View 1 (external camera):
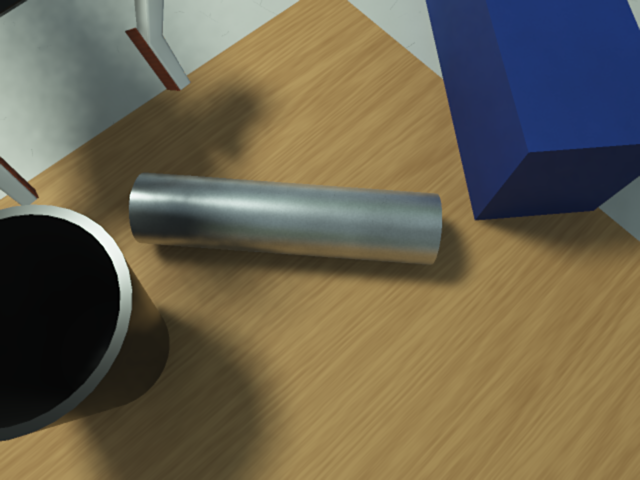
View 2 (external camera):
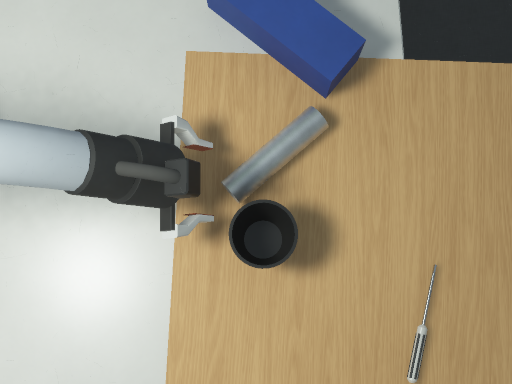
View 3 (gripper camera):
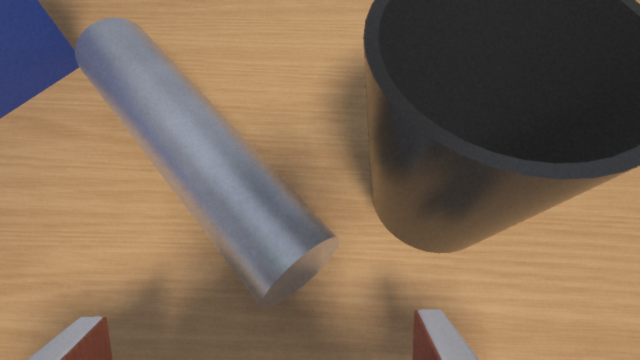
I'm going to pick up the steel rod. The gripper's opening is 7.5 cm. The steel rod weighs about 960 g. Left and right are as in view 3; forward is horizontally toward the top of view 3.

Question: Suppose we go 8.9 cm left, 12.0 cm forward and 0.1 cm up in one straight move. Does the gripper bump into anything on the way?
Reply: Yes.
